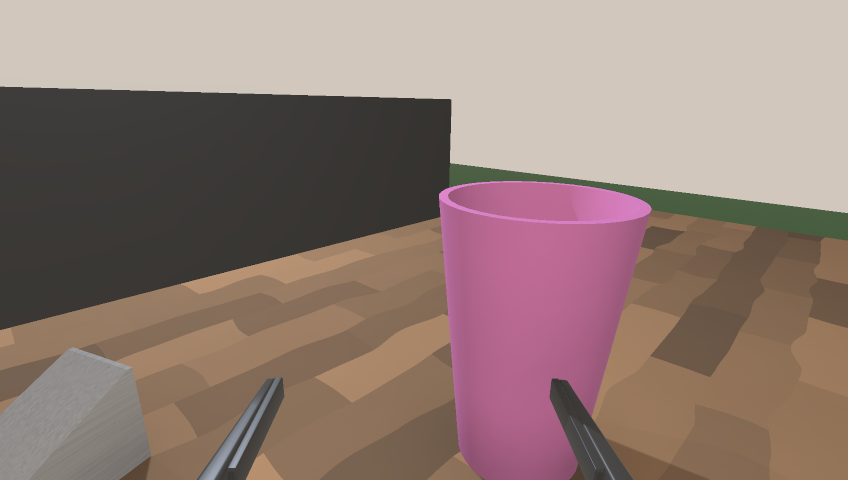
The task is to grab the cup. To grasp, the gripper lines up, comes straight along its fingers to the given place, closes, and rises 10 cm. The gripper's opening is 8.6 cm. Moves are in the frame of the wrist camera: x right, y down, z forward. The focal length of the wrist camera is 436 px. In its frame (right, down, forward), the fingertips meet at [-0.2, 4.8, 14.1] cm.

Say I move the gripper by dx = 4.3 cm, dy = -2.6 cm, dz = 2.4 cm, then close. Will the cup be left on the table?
No
